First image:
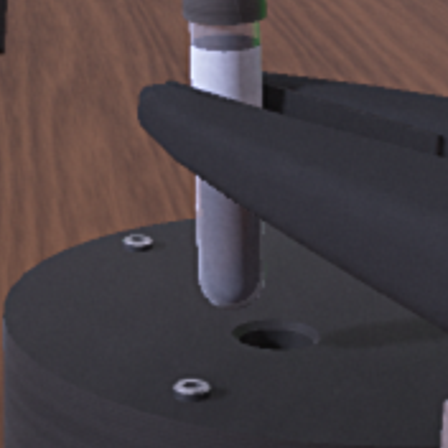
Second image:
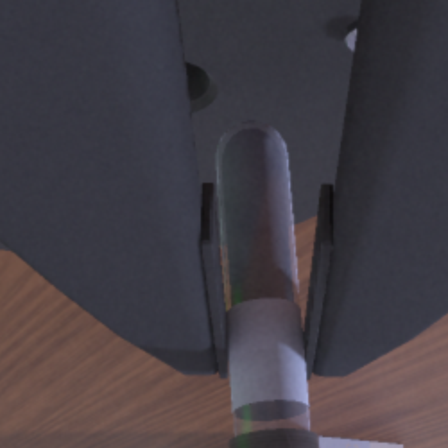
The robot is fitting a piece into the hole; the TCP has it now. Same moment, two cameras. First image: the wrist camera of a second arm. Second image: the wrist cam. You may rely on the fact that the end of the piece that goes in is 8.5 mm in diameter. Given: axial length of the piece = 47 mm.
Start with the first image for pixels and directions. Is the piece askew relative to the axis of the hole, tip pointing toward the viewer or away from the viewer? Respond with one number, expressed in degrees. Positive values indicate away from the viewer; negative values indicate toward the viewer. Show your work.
Tip at [233, 306]
30 mm back along its center line: [226, 81]
If it were straight, that would be at [240, 77]
The difference has a component of 3.1 px toward the viewer
At about 1.69 px/mm, that's 3.1 / 1.69 = 1.8 mm
Its back end leans asin(1.8 / 30) = 3° that way, so its tip points away from the viewer
Answer: 3

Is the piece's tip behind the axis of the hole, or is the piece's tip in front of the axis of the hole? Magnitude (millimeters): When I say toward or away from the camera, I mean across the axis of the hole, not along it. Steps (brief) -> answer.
The first image: tip at [233, 306], hole at [276, 334]
The second image: tip at [249, 126], hole at [168, 88]
Let g be the gap along the axis, d the offset away from the first image's camera, and s the offset to the right in the first image
s ≈ -5.8 mm
In the first image it looks 3.4 mm out along the axis: 0.94 g + 0.34 d = 3.4
In the second image it looks 9.6 mm across the axis (right is positive): -0.56 d - 0.83 s = 9.6
Solving: g = 6.7 mm, d = -8.5 mm
Answer: in front, 8.5 mm

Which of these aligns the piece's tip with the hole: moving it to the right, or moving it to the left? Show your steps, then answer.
Tip at [233, 306], hole at [276, 334]
Gap along the axis ≈ 6.6 mm
Pushed straight in, it lands at [231, 355]
Its miss has a component of 44.0 px to the left
Scale that way ≈ 7.6 px/mm
Offset = 44.0 / 7.6 = 5.8 mm
Answer: right

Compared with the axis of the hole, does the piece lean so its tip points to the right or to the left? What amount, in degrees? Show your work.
Tip at [233, 306]
30 mm back along its center line: [226, 81]
If it were straight, that would be at [240, 77]
The difference has a component of 13.8 px to the left
At about 8.16 px/mm, that's 13.8 / 8.16 = 1.7 mm
Its back end leans asin(1.7 / 30) = 3° that way, so its tip points to the right
Answer: right, 3°
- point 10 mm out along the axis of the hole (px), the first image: [279, 263]
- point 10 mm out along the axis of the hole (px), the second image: [166, 164]
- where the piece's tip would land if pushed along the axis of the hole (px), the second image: [250, 75]

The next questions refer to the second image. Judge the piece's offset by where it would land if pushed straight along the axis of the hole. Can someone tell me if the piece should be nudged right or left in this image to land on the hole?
It should be nudged left.
